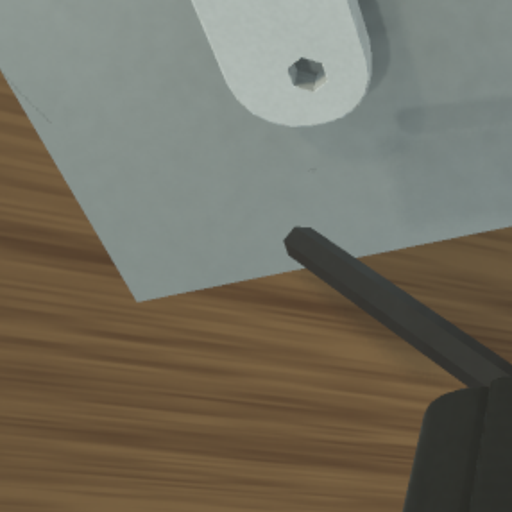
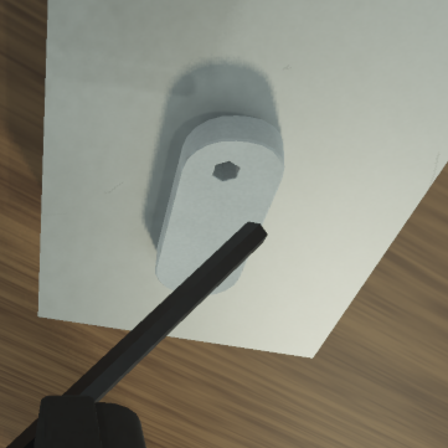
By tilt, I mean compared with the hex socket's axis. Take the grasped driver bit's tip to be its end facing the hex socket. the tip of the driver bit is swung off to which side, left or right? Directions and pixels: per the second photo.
right

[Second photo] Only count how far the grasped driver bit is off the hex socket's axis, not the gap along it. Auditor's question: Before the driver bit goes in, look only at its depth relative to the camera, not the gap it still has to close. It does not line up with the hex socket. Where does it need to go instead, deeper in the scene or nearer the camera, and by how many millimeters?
Deeper in the scene, 9.5 mm

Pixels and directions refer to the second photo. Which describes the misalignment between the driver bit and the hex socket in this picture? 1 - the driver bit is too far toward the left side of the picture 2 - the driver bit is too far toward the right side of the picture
2

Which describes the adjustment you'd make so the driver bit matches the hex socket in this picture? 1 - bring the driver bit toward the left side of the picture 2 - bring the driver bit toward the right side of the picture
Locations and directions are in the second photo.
1

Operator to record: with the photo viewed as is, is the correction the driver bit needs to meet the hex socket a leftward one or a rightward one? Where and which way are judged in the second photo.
Leftward
